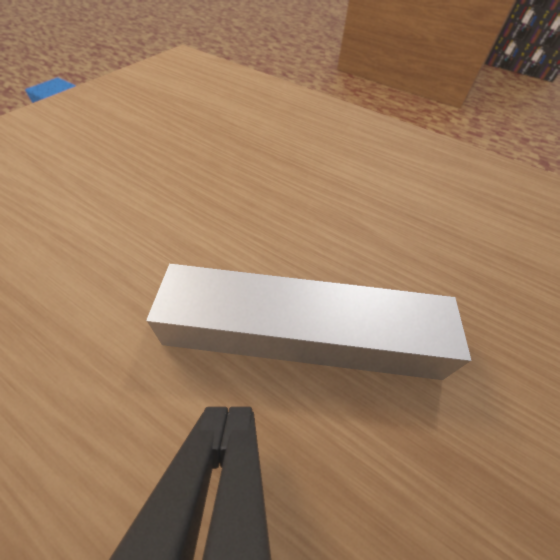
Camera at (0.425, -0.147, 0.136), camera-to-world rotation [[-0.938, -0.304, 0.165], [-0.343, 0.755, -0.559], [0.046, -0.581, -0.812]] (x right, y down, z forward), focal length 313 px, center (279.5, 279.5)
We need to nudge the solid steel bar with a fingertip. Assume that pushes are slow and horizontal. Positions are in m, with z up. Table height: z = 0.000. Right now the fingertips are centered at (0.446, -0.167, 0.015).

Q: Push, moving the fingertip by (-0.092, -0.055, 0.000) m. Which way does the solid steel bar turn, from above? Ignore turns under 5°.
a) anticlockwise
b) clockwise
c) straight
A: c

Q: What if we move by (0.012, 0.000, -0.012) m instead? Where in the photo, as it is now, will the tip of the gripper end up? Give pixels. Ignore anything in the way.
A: (204, 411)
